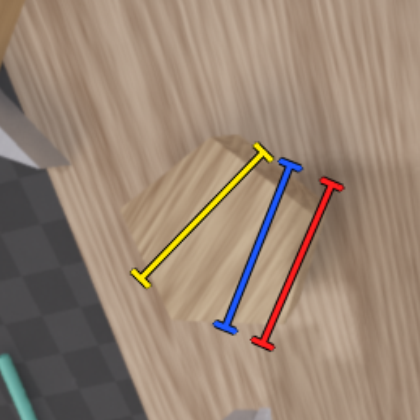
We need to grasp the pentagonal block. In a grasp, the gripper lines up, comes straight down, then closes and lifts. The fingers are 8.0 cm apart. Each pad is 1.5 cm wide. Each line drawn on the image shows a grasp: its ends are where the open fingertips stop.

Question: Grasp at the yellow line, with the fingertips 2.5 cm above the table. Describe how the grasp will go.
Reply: It's held firmly, and lifts cleanly.
